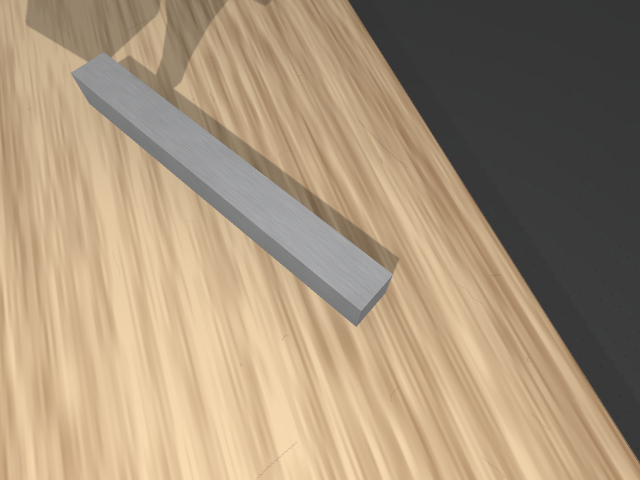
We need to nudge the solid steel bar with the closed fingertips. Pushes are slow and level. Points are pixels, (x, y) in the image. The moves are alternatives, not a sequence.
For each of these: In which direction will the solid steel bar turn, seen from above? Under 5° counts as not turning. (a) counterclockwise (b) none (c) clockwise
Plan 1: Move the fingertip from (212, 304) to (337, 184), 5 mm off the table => a
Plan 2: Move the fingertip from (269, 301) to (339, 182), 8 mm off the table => a
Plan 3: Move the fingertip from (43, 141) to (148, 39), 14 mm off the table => c
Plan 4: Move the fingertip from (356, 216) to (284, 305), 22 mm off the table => c
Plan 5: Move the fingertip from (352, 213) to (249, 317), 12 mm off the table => c
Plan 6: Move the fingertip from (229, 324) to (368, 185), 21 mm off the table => a
